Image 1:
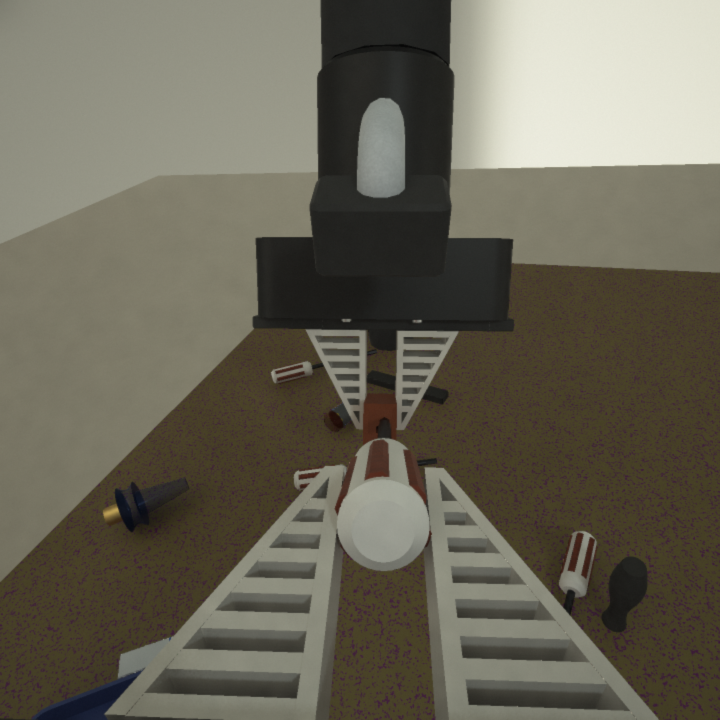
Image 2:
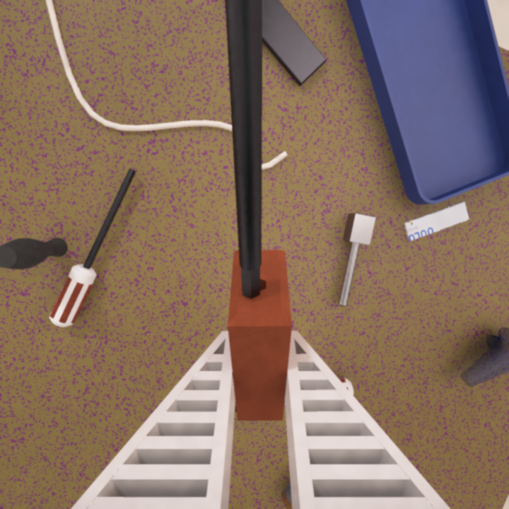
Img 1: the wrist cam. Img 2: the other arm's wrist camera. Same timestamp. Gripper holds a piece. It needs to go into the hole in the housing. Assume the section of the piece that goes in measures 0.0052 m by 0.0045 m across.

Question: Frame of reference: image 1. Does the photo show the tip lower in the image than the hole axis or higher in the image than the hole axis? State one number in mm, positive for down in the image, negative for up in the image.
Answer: -3

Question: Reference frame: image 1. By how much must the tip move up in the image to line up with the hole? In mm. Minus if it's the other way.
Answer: -3

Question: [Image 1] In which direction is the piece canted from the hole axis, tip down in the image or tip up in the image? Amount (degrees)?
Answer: 0°

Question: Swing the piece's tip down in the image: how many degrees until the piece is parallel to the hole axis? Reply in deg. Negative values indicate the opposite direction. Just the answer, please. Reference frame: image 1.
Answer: 0

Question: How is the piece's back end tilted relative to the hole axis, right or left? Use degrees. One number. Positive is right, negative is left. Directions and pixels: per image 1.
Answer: 0

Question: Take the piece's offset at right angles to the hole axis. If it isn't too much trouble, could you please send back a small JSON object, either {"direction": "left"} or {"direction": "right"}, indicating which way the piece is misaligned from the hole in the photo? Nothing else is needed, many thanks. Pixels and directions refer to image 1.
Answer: {"direction": "right"}

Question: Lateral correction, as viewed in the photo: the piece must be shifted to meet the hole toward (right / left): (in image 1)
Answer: Left
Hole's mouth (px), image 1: (381,429)
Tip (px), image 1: (384,422)
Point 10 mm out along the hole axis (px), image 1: (381,433)
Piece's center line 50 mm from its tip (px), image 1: (384,444)
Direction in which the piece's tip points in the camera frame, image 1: [0.04, -0.04, 1.00]
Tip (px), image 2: (251,292)
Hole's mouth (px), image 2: (257,284)
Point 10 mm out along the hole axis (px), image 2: (256,256)
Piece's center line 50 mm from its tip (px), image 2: (245,74)
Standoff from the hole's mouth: 1 mm
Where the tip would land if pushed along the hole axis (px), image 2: (251,294)
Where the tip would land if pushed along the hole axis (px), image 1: (384,422)

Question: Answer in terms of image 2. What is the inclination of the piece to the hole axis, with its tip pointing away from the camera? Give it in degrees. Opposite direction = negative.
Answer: 0
